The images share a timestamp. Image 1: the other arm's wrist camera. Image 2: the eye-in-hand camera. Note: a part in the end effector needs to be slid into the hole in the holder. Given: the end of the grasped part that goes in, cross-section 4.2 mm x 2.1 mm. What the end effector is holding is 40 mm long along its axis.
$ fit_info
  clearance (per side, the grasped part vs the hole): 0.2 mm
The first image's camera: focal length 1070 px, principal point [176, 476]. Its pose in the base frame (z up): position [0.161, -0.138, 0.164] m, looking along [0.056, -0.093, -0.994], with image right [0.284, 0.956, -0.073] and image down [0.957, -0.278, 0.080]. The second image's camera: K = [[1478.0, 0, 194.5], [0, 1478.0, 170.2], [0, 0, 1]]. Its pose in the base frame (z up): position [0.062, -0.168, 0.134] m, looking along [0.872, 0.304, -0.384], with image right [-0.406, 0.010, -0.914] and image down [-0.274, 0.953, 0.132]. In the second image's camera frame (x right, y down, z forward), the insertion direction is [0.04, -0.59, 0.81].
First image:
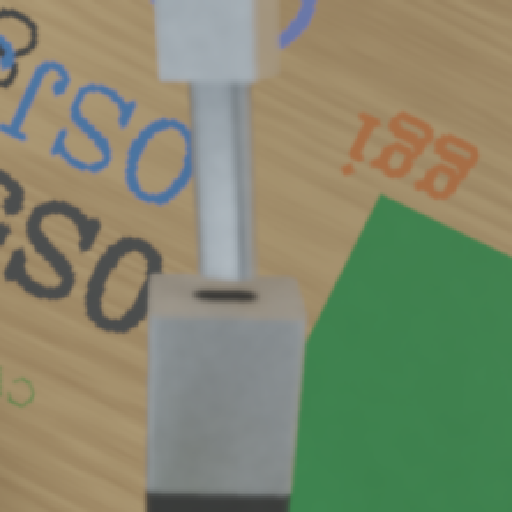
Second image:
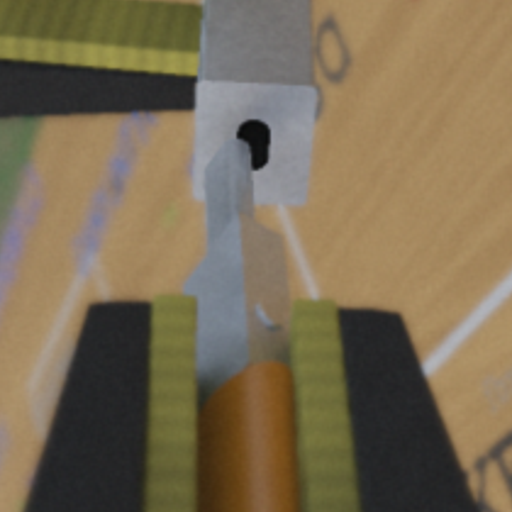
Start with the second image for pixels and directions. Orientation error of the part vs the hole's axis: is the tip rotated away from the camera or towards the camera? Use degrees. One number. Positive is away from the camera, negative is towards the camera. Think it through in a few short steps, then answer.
If it were straight, the part would be seen about 36° from end-on
It's seen about 31° from end-on
Its tail end leans 36 - 31 = 5° towards the camera, so its tip points away from the camera
Answer: 5

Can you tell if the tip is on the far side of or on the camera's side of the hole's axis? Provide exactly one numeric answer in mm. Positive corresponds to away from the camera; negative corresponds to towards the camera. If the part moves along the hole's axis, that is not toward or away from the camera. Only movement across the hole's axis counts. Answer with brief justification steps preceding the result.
The second image: tip at [226, 161], hole at [253, 145]
The first image: tip at [228, 274], hole at [225, 295]
Let g be the gap along the axis, d the offset away from the second image's camera, and s the offset to the right in the second image
s ≈ -1.8 mm
In the second image it looks 1.2 mm out along the axis: 0.57 g + 0.82 d + 0.01 s = 1.2
In the first image it looks 1.4 mm out along the axis: 0.94 g + 0.03 d + 0.35 s = 1.4
Solving: g = 2.2 mm, d = 0.0 mm
Answer: 0.0

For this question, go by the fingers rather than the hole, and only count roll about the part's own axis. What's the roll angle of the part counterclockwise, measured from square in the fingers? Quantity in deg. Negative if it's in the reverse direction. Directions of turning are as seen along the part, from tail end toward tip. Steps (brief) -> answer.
Across its tip, its midline runs from [214, 154] to [239, 168]
Square in the fingers, that would run from [211, 160] to [241, 161]
So it's rolled about 30° clockwise
Answer: -30

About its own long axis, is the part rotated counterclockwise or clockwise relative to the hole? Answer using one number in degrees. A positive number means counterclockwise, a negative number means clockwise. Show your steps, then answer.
Across its tip, its midline runs from [214, 154] to [239, 168]
Matched to the hole, that would run from [211, 160] to [241, 161]
So it's rolled about 30° clockwise
Answer: -30
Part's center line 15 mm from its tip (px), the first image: [217, 31]
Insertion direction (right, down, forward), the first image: [-0.03, 0.87, 0.50]
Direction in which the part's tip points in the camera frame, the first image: [0.06, 0.89, 0.46]
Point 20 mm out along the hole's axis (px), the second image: [249, 333]
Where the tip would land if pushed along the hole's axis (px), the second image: [227, 143]
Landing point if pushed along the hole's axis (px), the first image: [226, 305]

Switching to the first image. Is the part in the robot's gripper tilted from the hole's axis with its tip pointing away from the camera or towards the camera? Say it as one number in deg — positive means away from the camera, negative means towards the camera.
-3
